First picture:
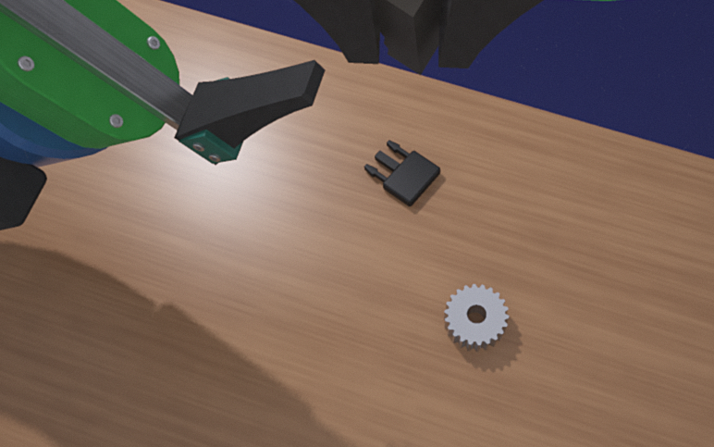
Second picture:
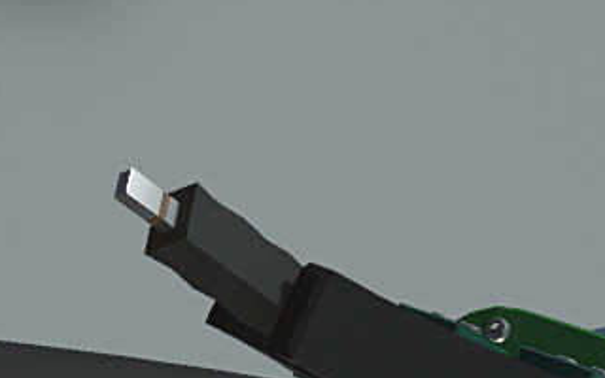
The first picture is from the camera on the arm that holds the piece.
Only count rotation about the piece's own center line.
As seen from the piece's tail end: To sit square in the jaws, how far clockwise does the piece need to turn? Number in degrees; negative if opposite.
-30

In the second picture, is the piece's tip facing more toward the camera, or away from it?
Toward

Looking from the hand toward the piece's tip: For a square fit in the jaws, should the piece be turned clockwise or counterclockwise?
Counterclockwise
